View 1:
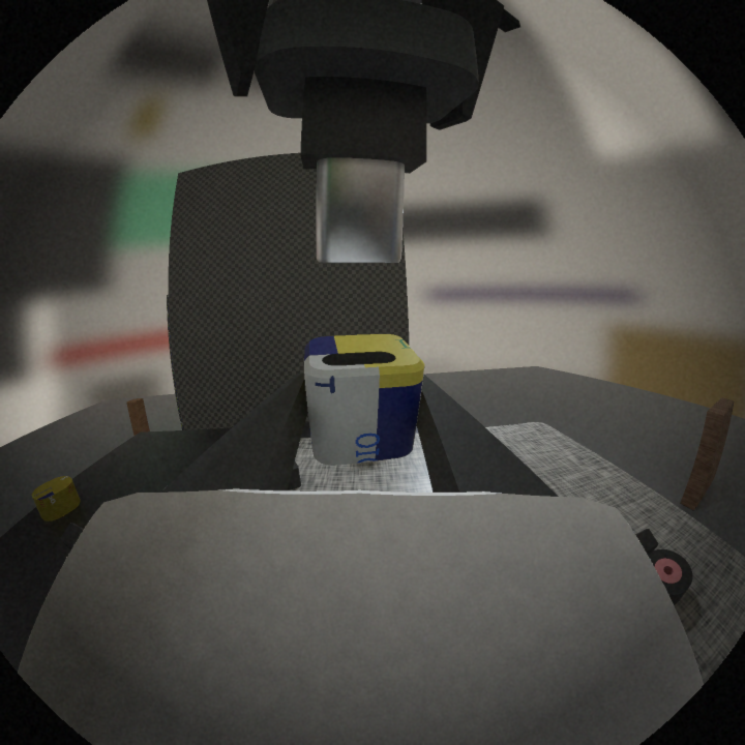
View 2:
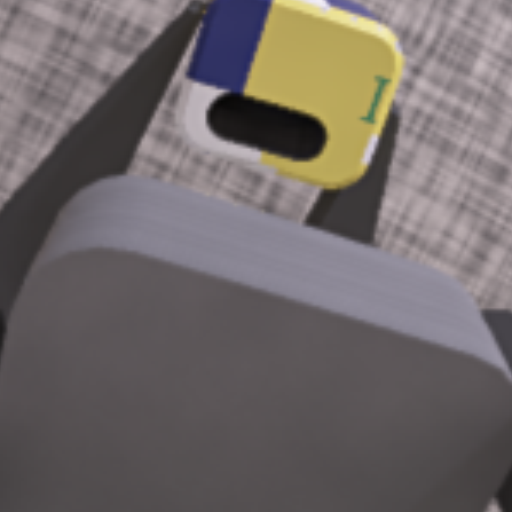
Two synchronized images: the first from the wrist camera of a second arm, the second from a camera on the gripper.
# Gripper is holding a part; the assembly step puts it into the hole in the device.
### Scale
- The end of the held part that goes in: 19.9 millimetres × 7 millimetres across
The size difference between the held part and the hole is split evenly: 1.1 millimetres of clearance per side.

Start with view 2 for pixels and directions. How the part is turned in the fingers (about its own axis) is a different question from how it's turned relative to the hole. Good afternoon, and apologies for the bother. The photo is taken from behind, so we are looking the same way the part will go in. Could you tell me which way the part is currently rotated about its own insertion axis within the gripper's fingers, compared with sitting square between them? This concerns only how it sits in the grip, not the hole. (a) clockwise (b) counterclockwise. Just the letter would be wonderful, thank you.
a
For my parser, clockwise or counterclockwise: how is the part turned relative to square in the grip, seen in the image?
clockwise
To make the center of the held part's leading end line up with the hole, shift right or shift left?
Right
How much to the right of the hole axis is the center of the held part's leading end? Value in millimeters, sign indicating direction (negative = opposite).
-4.8
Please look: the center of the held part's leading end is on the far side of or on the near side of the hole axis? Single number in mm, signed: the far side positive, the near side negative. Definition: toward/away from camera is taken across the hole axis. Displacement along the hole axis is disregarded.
7.9
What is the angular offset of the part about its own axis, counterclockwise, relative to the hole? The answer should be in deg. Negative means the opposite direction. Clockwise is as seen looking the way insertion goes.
-1.8
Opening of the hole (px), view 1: (359, 358)
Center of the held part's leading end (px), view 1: (359, 261)
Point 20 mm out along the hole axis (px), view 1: (360, 290)
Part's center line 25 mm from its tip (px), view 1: (361, 159)
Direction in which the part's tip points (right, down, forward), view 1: [-0.02, 0.88, 0.48]
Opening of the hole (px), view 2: (267, 127)
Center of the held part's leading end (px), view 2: (241, 226)
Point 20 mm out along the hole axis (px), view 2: (270, 159)
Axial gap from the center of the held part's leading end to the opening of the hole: 28.7 mm
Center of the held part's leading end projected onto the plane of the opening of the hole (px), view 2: (241, 170)
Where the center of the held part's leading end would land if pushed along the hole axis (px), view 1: (357, 371)
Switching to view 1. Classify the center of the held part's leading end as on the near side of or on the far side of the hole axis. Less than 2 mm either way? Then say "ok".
Near side
